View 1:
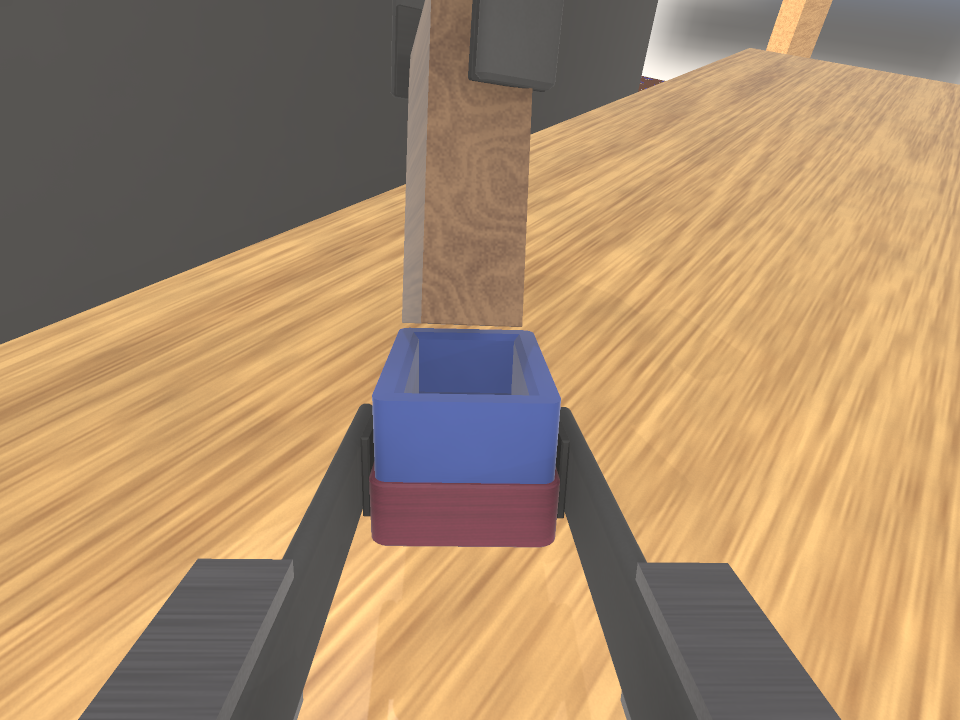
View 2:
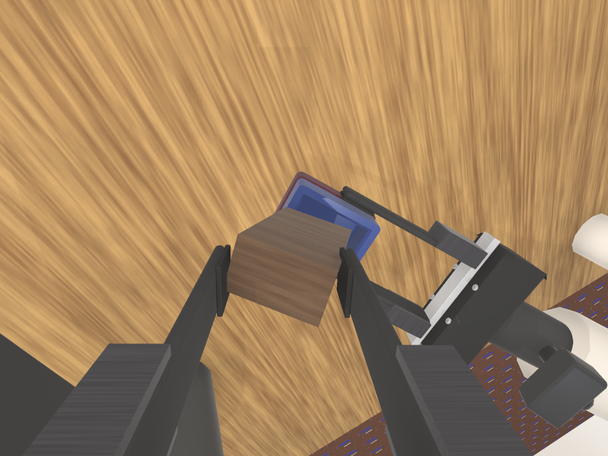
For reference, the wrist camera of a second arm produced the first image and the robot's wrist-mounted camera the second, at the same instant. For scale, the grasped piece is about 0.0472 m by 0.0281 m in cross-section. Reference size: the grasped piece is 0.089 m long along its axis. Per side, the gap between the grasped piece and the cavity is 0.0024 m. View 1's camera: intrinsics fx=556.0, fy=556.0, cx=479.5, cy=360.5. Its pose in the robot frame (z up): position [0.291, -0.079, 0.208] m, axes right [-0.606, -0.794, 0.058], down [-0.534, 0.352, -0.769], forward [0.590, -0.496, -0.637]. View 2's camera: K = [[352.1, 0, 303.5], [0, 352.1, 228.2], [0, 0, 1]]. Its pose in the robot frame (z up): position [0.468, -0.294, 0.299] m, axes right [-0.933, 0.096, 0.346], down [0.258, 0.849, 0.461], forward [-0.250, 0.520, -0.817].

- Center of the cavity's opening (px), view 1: (466, 358)
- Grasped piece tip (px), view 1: (455, 324)
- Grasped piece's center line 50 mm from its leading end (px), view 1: (461, 160)
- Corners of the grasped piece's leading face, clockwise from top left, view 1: (401, 322), (421, 323), (522, 327), (480, 325)
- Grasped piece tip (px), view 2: (312, 237)
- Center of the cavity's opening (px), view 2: (325, 234)
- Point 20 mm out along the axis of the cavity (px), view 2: (327, 245)
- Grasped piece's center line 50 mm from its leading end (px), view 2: (296, 257)
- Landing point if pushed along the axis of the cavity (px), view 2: (311, 233)
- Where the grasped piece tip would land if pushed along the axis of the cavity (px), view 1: (454, 349)
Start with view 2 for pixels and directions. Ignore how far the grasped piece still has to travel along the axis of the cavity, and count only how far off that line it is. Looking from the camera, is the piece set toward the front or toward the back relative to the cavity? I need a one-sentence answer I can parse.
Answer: It is set toward the front.
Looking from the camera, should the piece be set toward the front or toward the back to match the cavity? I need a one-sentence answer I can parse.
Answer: It should be set toward the back.
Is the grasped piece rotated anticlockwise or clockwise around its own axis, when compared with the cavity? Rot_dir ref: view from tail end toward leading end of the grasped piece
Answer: Anticlockwise
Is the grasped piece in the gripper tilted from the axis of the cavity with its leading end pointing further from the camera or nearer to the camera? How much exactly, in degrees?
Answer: Further, 11°
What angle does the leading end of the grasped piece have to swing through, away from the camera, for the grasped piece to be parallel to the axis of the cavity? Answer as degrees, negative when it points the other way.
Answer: -11
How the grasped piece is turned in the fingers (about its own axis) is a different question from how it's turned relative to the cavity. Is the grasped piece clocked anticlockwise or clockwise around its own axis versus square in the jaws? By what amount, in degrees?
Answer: Clockwise, 16°
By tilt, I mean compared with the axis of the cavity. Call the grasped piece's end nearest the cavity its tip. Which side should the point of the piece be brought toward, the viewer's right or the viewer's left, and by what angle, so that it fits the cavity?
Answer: The viewer's left, 11°
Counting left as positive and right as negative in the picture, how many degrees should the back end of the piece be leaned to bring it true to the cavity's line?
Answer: -11°
